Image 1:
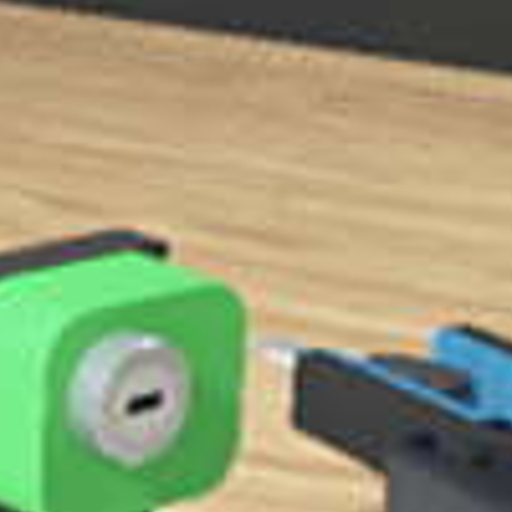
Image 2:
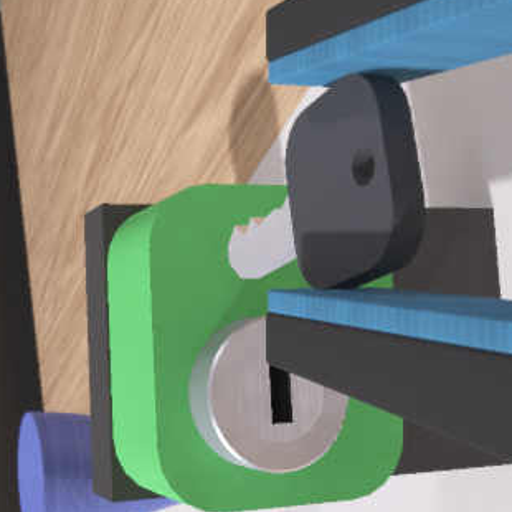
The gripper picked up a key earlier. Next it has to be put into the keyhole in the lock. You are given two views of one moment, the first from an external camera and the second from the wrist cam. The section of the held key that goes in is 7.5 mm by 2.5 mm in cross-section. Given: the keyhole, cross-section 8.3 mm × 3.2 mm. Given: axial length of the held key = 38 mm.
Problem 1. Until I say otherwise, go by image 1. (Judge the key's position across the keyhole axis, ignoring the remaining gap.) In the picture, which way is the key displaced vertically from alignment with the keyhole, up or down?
Up
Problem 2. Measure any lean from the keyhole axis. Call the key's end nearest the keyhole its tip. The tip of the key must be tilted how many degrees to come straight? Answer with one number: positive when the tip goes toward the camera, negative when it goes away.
-7°
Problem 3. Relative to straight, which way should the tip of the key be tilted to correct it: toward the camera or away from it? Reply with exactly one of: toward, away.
away
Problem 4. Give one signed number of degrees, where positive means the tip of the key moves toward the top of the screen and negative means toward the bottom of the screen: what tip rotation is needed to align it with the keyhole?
3
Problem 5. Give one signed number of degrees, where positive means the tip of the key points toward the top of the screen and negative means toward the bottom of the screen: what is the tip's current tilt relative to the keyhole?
-3
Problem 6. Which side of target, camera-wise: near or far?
Far.
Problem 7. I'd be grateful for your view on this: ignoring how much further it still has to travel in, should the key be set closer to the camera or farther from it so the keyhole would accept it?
closer
